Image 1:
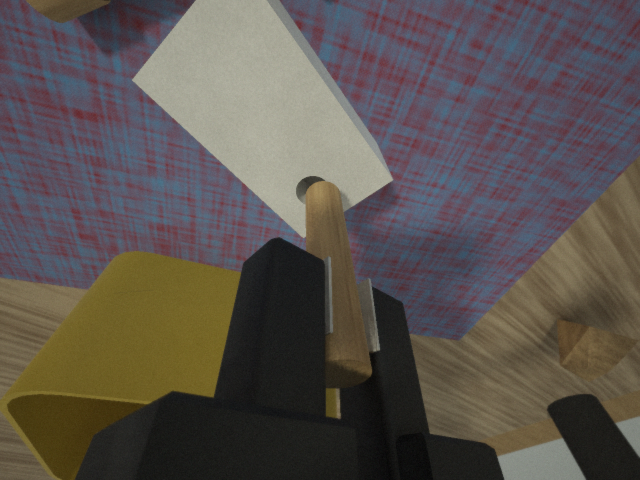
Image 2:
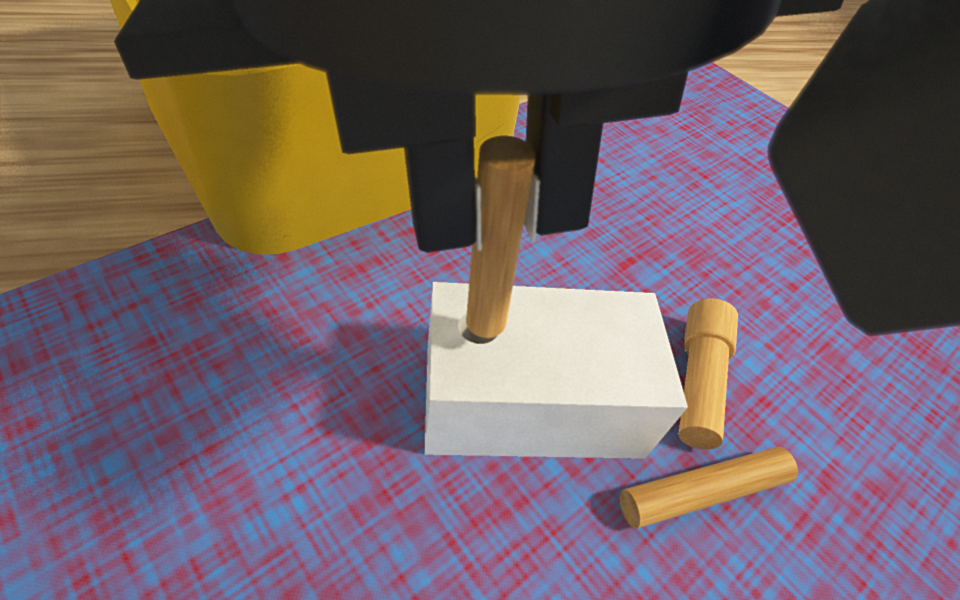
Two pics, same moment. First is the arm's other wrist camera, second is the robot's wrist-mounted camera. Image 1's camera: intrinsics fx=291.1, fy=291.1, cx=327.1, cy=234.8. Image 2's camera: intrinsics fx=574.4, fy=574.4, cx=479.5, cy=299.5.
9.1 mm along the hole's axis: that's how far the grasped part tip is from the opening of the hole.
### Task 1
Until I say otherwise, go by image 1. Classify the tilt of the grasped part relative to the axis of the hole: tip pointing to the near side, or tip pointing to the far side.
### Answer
near side

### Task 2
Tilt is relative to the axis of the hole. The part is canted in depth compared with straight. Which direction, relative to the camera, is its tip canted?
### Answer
Toward the camera

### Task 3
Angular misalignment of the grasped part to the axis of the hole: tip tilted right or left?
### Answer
left

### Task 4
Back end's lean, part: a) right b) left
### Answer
a

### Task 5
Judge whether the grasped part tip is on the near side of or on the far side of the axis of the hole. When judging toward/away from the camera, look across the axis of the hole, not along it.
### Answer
near side

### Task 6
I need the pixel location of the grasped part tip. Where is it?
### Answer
[323, 196]

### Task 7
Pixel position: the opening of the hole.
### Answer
[313, 191]

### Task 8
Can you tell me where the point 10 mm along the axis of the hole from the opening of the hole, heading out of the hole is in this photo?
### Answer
[312, 207]

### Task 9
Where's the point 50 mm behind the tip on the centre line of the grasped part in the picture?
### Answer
[337, 350]

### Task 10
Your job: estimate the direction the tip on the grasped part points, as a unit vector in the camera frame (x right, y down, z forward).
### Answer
[-0.06, -0.65, 0.76]

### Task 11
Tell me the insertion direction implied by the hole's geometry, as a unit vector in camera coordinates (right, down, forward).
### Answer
[-0.03, -0.62, 0.78]

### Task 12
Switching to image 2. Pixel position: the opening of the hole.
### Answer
[479, 326]

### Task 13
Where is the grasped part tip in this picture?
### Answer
[486, 321]

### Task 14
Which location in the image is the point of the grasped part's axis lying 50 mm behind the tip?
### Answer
[505, 170]

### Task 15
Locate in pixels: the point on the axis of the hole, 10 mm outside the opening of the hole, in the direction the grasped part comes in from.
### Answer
[483, 305]

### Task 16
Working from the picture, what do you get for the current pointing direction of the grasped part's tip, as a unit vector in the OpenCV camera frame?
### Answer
[-0.07, 0.63, 0.78]

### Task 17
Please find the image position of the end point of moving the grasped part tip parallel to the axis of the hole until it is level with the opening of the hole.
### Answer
[482, 340]

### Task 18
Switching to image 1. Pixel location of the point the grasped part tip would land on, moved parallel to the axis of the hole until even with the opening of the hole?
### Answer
[322, 182]
